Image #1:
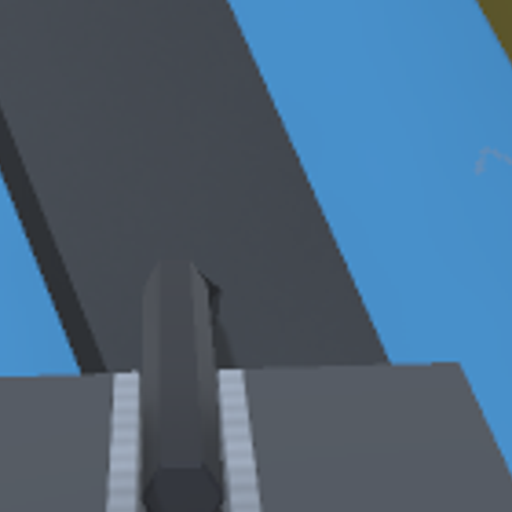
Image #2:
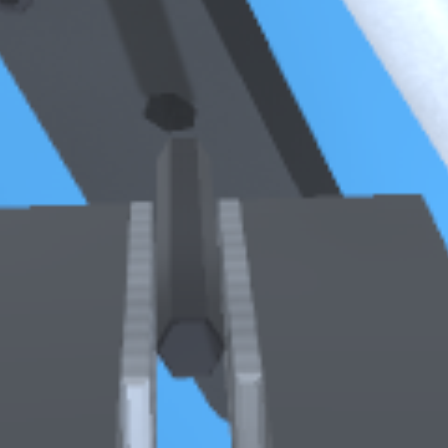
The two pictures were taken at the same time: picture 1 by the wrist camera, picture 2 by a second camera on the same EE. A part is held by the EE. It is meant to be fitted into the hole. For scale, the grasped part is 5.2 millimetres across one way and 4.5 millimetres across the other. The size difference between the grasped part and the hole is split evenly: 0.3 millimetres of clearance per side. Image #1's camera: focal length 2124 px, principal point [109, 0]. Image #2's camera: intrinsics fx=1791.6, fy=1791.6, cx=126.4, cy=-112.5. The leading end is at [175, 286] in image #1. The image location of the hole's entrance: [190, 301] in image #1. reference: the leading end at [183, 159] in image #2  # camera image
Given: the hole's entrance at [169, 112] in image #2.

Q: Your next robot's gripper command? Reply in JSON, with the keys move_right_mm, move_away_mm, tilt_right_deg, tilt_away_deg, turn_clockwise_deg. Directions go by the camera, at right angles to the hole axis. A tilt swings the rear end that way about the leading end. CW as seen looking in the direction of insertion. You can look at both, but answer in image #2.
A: {"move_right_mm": -2.5, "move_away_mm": 1.0, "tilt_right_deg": -5, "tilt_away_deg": 33, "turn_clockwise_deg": -18}
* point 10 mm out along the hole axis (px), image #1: [217, 268]
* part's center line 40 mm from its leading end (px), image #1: [181, 458]
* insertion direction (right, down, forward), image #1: [-0.19, 0.39, 0.90]
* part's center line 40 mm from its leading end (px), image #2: [189, 313]
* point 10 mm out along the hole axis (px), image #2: [148, 186]
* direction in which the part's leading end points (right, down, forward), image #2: [0.02, -0.14, 0.99]
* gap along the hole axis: 0.0063 m
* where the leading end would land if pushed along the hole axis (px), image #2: [196, 112]
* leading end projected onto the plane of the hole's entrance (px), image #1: [159, 305]
